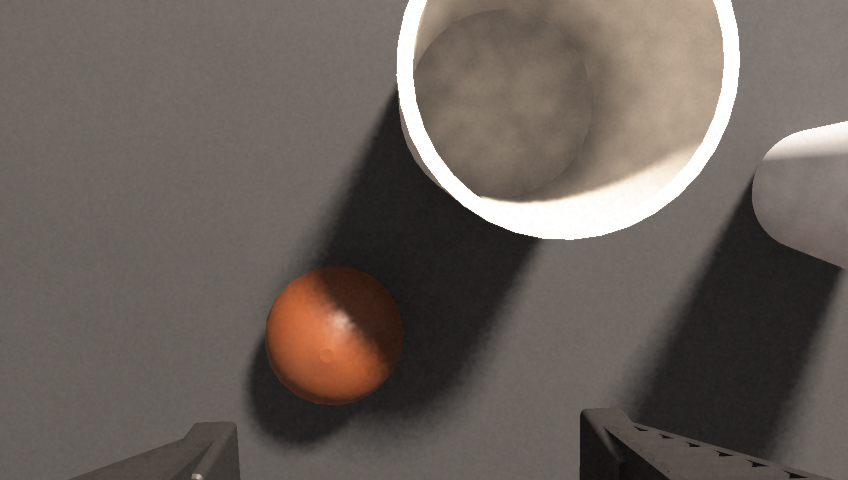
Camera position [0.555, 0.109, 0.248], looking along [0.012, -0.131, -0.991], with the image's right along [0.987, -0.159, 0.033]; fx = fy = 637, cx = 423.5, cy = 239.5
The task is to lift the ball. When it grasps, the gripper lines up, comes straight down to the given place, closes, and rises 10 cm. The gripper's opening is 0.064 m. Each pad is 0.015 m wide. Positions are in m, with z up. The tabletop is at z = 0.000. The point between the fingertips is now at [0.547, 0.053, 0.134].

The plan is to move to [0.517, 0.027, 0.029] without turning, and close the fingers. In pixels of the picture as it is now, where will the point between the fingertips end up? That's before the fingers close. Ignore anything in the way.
[336, 403]

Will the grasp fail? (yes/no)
yes

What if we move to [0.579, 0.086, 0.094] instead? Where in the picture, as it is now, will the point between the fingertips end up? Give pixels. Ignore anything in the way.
[516, 234]

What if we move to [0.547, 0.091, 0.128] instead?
[378, 259]
